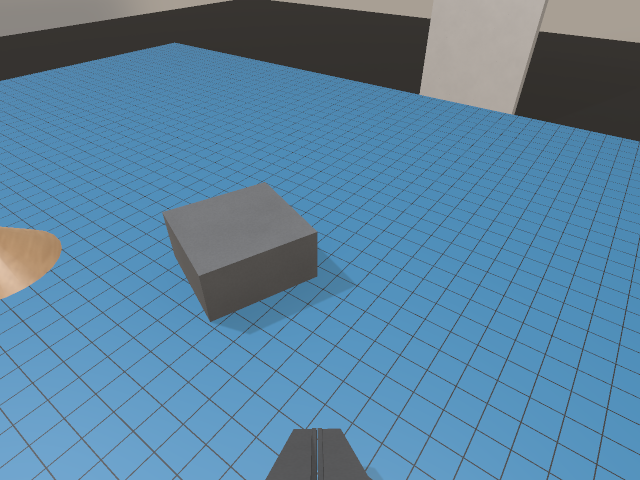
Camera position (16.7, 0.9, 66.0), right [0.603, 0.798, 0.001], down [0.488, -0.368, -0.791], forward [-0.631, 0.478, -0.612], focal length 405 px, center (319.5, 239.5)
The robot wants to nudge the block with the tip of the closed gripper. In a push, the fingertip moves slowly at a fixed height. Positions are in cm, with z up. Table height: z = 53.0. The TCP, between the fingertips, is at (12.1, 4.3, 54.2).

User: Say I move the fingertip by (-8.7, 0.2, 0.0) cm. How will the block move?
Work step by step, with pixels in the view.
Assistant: The push goes from (317, 440) to (198, 275).
In the view, it goes mostly up.
The center of mass is at (240, 244).
The push's line passes left of the center of mass.
Pushing up, left of the center of mass, turns it clockwise.
Answer: It slides, and turns clockwise by about 25° (seen from above).

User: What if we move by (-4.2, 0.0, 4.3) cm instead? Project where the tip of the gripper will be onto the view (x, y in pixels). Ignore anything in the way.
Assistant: (230, 252)

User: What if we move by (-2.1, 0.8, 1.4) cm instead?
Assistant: (297, 348)

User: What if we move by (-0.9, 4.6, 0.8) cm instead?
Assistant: (407, 330)
